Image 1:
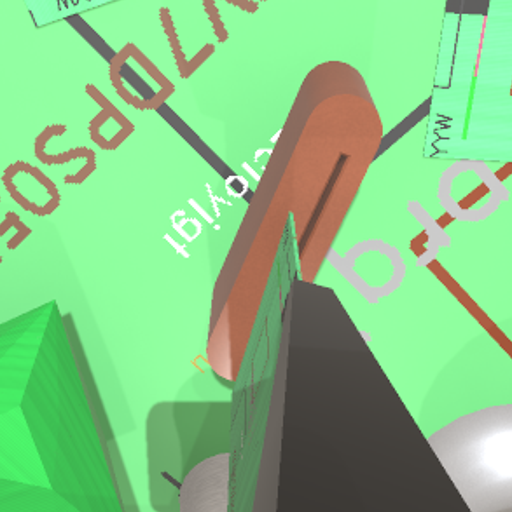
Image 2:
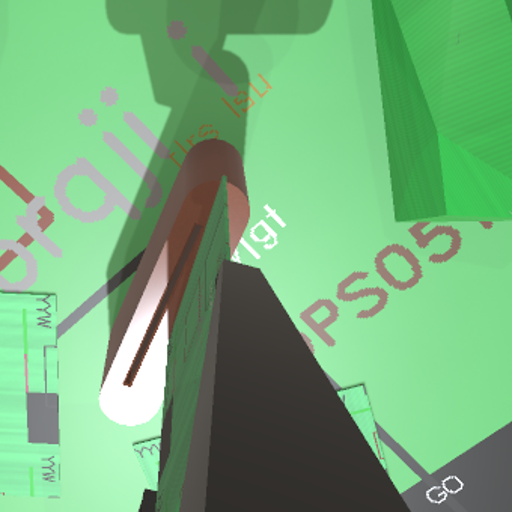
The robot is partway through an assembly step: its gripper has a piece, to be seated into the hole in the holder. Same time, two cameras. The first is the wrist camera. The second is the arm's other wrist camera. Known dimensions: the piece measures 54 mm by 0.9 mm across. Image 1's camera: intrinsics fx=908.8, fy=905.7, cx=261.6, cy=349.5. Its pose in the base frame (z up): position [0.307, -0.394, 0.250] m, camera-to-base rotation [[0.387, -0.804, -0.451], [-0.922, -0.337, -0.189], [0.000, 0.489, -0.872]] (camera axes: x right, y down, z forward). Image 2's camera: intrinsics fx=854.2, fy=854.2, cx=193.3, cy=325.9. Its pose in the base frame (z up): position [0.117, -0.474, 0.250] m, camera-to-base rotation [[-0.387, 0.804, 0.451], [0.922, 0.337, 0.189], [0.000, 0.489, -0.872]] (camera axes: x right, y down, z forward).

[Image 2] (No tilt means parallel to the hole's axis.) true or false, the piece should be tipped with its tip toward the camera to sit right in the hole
false
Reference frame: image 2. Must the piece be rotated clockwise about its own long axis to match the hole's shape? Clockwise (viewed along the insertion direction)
Yes
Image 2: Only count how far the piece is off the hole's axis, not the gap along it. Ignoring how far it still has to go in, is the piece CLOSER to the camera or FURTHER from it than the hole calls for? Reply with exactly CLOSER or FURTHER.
CLOSER
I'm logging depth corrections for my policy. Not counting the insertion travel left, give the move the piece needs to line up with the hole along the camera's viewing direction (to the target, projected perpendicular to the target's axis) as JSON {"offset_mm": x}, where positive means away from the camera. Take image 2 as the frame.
{"offset_mm": 15.1}
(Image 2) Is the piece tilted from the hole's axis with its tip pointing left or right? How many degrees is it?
1 degree right
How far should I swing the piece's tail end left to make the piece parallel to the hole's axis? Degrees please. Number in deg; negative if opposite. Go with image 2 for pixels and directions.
-1
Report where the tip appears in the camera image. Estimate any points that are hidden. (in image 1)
(260, 307)
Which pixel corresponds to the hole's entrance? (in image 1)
(298, 253)
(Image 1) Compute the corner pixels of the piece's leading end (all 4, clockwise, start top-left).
(287, 216), (291, 217), (236, 390), (232, 389)
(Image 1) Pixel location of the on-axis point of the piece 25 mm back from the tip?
(261, 350)
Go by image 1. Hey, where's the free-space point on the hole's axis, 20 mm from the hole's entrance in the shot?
(301, 286)
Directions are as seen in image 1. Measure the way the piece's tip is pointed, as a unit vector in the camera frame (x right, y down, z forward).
[-0.01, -0.45, 0.89]
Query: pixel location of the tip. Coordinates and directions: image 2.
(195, 264)
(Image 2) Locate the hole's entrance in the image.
(161, 309)
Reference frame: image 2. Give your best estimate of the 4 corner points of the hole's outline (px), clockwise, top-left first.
(194, 228), (200, 230), (130, 383), (125, 381)
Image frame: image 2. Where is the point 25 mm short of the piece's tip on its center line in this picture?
(194, 311)
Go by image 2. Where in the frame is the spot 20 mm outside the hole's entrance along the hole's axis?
(158, 345)
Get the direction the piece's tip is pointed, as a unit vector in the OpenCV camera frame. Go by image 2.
[0.01, -0.53, 0.85]
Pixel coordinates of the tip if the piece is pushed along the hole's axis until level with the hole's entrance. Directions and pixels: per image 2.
(195, 262)
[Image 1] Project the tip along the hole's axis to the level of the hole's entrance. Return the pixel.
(260, 305)
